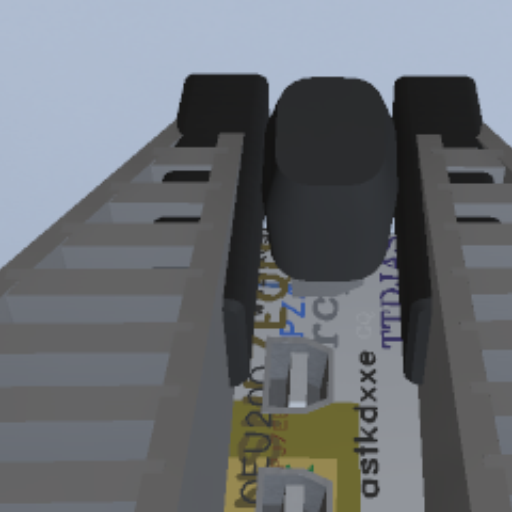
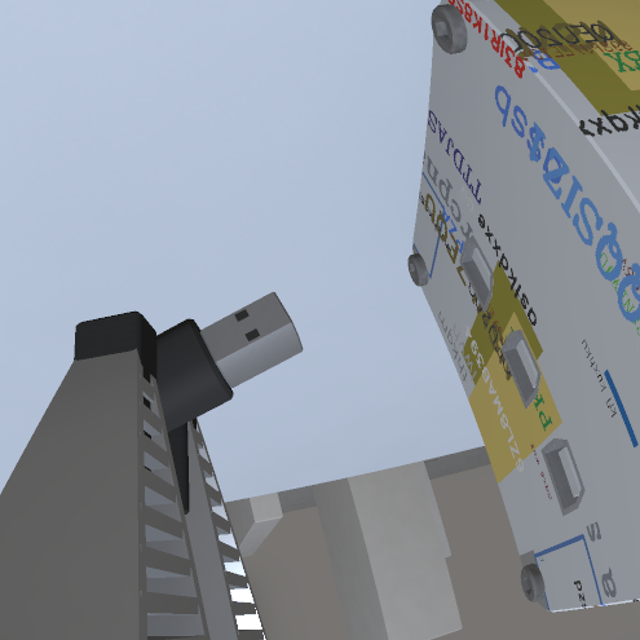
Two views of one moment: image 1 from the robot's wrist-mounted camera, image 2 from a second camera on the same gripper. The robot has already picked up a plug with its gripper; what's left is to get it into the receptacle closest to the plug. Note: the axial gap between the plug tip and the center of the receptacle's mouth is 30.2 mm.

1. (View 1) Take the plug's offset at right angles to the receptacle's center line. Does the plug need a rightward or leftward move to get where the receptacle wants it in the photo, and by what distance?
Leftward, 0.9 mm
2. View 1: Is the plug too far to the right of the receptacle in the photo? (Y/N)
Y
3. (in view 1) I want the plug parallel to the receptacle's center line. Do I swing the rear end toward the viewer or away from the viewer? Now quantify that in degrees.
away, 11°
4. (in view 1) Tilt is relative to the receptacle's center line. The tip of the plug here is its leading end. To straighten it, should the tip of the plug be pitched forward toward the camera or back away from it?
The tip should be pitched forward toward the camera.
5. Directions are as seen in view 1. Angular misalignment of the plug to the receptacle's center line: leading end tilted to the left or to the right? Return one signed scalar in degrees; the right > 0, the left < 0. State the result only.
+3
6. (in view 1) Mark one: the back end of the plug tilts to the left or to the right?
left
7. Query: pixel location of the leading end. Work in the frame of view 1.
[328, 259]
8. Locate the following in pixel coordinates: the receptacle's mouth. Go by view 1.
[299, 374]
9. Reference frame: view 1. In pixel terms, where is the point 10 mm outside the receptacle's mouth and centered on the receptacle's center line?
[305, 342]
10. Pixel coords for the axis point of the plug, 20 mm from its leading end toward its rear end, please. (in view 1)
[329, 187]
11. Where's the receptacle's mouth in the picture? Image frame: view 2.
[477, 270]
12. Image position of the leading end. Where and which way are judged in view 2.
[287, 318]
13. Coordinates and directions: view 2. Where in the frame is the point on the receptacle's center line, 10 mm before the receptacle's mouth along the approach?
[418, 286]
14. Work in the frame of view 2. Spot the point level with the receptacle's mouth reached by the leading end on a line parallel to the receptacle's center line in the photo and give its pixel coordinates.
[477, 265]
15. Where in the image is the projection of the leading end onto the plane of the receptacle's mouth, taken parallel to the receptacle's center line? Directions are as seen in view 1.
[306, 372]
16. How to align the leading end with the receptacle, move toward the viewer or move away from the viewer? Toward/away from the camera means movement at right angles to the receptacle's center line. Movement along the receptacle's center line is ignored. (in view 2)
away
